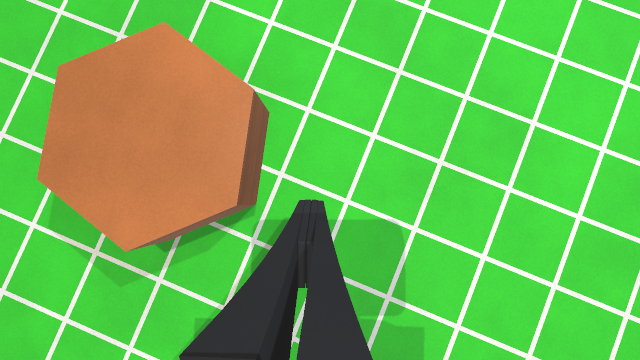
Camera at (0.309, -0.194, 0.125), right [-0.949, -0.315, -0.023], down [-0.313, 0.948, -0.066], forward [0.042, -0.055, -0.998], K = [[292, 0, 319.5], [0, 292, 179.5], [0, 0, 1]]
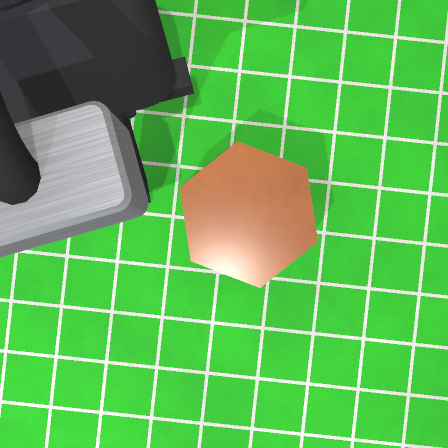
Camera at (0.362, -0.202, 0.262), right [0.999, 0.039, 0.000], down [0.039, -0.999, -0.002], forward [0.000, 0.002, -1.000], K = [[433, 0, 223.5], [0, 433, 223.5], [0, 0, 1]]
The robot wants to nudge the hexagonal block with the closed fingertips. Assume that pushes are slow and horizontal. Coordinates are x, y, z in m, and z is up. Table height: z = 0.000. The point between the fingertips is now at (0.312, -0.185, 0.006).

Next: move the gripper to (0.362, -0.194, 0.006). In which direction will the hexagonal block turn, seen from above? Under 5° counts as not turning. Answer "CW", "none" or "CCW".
none

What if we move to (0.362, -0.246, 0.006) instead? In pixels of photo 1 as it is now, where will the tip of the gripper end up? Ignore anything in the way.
(246, 43)
